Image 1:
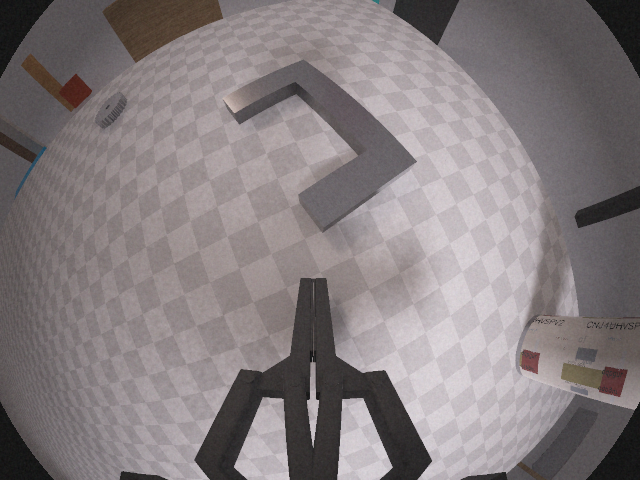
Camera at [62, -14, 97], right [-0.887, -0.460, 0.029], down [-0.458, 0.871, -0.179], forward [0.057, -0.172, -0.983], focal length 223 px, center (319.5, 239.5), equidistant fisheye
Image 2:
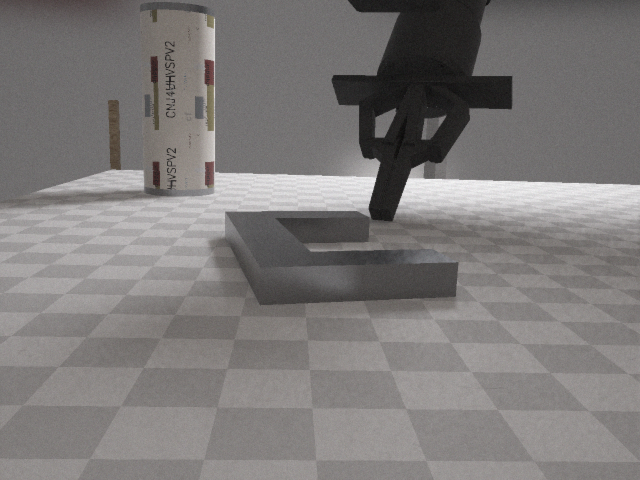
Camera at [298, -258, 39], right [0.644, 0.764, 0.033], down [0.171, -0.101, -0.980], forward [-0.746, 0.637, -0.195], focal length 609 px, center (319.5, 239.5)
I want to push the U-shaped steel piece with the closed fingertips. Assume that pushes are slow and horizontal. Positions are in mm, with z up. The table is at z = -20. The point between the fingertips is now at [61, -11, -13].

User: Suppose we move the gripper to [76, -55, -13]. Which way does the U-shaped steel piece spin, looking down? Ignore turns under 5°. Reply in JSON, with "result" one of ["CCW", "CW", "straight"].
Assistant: {"result": "straight"}

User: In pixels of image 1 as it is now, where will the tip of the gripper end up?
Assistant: [327, 197]

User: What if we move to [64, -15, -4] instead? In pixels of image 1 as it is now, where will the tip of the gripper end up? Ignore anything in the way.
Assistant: [311, 276]

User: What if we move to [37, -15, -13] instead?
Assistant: [359, 300]

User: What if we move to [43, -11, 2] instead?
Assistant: [349, 305]

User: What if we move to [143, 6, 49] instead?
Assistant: [90, 210]
